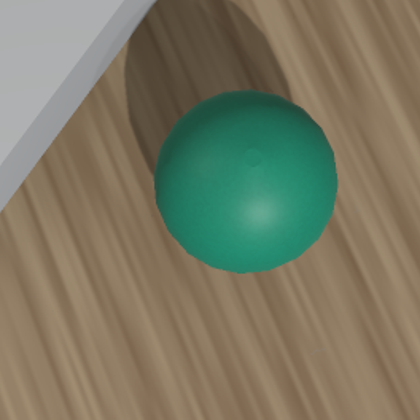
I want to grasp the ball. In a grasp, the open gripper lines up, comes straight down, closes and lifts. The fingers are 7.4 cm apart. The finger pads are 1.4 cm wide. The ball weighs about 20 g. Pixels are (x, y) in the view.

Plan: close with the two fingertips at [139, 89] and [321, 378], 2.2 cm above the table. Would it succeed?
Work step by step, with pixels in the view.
Way in: clear.
The fingers overlap it by 1.8 cm from their tips.
Width at the pads: 3.8 cm
Once gripped, the pads press on it about 15° from head-on.
Weight: about 20 g
Center of mass: [245, 182], 0.9 cm horizontally from the middle of where it's gripped
The pads can hold that.
Answer: Yes
